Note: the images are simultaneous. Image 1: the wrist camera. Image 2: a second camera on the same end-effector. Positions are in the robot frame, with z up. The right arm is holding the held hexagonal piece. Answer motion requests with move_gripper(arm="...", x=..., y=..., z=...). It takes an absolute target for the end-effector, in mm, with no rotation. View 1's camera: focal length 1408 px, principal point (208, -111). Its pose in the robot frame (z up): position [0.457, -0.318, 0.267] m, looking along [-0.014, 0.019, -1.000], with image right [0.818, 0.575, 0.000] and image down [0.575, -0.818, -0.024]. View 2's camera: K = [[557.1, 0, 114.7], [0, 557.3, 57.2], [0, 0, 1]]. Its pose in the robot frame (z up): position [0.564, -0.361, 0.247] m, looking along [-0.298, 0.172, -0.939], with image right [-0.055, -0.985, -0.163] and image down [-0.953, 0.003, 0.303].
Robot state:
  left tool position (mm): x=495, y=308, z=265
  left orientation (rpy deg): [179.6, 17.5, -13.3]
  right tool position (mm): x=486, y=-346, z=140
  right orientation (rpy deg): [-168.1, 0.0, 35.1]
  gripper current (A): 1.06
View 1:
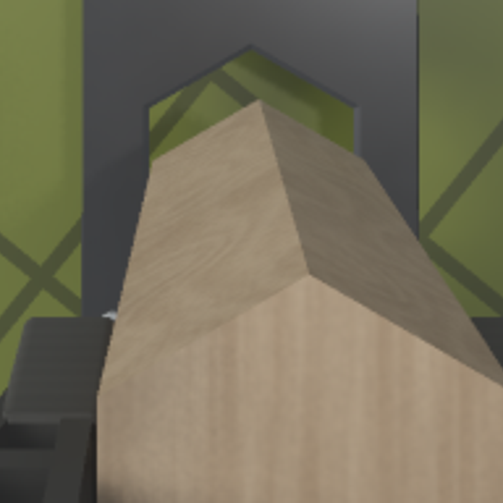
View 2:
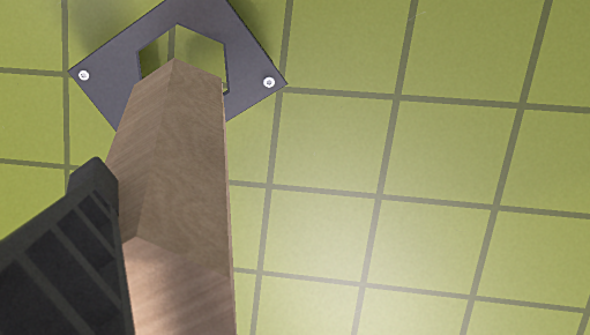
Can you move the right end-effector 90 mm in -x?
move_gripper(arm="right", x=396, y=-346, z=140)
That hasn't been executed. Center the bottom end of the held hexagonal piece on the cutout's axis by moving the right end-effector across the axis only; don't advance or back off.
move_gripper(arm="right", x=485, y=-345, z=140)
